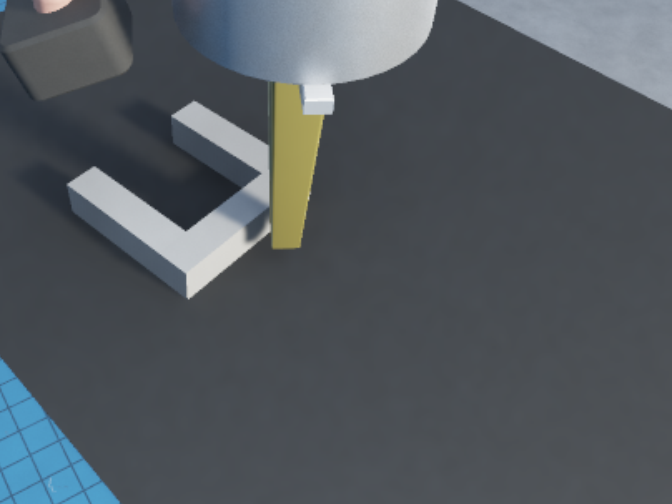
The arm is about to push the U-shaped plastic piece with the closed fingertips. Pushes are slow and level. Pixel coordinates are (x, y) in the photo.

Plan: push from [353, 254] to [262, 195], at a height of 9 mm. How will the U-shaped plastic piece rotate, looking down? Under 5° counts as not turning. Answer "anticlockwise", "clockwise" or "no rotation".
anticlockwise
